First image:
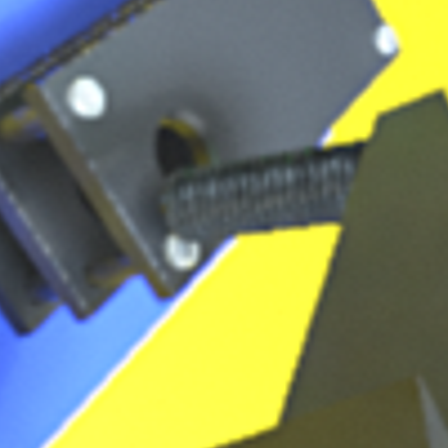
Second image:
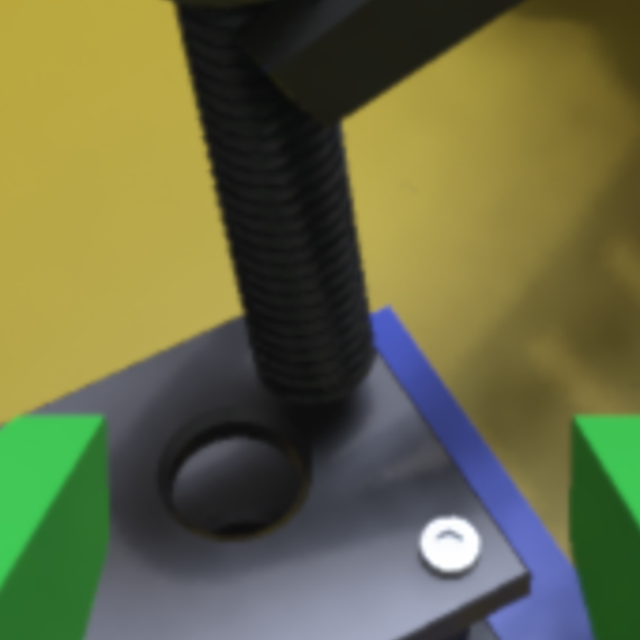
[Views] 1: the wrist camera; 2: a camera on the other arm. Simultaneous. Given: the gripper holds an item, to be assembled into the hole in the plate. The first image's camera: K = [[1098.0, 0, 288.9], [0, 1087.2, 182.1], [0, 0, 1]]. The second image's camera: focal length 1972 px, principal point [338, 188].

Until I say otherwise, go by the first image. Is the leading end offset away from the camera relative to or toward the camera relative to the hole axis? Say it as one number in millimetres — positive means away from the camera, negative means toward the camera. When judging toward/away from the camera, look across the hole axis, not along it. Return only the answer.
-9.4
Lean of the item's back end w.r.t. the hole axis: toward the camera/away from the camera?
away
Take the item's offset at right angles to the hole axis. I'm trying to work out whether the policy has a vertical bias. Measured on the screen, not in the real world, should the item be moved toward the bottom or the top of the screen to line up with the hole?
Top
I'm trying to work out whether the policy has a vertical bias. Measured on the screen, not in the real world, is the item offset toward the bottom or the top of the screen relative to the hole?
Bottom
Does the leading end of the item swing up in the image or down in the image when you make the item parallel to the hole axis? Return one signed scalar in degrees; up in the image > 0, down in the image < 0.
-7
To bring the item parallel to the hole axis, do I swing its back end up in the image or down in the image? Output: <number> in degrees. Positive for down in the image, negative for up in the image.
-7
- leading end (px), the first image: [186, 206]
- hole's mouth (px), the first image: [187, 153]
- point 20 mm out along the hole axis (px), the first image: [280, 120]
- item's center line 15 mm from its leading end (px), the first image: [267, 194]
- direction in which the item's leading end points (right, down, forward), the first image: [-0.83, 0.13, 0.55]
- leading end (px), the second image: [315, 358]
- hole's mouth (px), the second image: [235, 472]
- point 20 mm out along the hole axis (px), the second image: [222, 353]
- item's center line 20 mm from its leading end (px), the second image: [288, 212]
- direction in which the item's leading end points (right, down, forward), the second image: [0.11, 0.70, 0.70]
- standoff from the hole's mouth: 4.8 mm
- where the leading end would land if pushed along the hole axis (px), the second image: [316, 385]
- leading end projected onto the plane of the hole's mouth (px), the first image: [165, 213]
